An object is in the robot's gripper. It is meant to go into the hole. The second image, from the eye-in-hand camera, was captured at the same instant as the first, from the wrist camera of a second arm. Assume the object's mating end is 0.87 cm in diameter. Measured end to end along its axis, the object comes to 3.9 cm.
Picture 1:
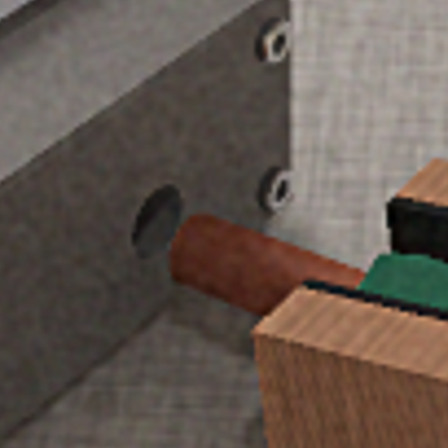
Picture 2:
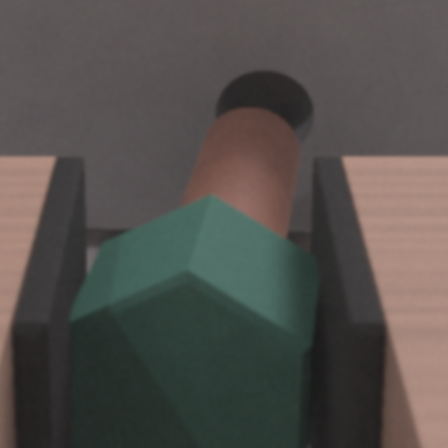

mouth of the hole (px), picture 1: [157, 222]
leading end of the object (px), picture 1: [194, 249]
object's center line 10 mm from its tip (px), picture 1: [260, 274]
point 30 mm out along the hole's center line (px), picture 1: [371, 316]
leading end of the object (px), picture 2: [251, 153]
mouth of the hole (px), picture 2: [264, 114]
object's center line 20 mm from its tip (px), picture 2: [223, 256]
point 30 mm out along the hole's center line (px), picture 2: [254, 309]
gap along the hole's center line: 6.3 mm
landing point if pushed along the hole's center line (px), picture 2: [253, 119]
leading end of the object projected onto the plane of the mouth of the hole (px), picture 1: [152, 230]
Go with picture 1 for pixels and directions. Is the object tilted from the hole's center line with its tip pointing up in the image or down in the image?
down
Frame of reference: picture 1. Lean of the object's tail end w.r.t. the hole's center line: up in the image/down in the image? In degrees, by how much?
2° up
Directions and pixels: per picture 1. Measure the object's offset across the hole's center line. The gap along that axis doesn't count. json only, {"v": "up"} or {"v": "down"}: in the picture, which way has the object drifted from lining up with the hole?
{"v": "down"}
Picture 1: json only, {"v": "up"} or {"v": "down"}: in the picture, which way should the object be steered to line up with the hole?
{"v": "up"}
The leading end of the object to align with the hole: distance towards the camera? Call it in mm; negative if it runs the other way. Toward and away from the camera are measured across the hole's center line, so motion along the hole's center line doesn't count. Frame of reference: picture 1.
-0.4
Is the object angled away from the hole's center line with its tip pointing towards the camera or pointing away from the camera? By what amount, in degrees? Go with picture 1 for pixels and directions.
8° away
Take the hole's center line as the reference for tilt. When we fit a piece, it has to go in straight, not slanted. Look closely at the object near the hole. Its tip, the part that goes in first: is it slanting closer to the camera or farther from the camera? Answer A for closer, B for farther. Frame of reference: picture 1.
B
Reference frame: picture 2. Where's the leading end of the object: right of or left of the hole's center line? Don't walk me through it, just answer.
left
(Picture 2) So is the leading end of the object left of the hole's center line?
yes
